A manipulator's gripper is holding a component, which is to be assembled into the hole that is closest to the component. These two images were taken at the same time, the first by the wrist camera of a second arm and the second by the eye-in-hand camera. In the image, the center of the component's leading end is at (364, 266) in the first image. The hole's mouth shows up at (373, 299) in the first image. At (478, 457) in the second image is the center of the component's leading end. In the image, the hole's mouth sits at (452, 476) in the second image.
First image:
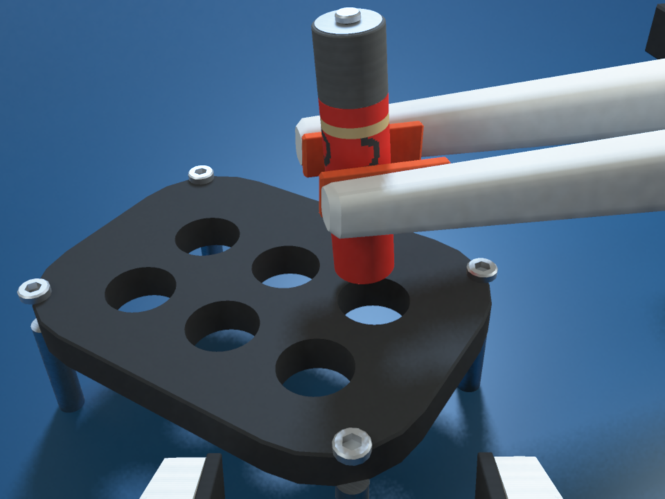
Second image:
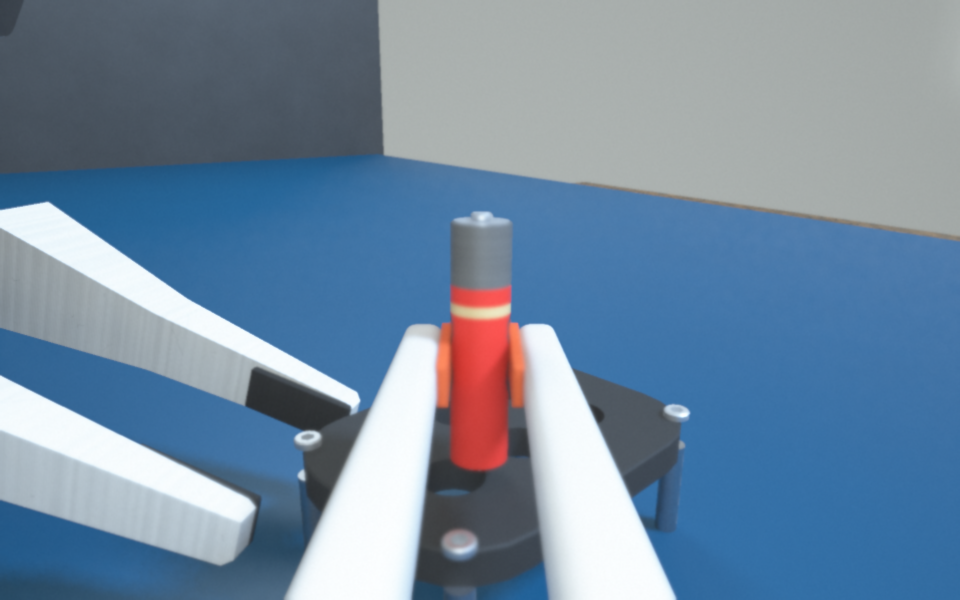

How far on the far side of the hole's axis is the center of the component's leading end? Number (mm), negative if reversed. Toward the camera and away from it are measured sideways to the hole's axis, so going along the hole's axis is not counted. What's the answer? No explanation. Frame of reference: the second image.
0.3
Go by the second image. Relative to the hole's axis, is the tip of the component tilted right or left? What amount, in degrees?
1° left
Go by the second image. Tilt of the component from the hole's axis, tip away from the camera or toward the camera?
toward
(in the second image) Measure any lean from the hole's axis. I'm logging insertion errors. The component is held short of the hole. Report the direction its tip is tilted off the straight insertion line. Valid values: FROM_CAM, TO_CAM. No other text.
TO_CAM
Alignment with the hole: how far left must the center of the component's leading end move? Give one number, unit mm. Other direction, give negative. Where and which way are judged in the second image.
4.9
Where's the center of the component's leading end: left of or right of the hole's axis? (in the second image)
right
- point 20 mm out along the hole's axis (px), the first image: (375, 203)
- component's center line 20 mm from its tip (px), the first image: (357, 168)
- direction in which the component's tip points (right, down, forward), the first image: [0.08, 0.79, 0.60]
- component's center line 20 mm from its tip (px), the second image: (479, 355)
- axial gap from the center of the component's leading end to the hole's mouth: 3.7 mm
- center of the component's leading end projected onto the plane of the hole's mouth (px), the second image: (478, 475)
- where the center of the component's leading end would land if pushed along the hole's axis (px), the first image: (364, 282)
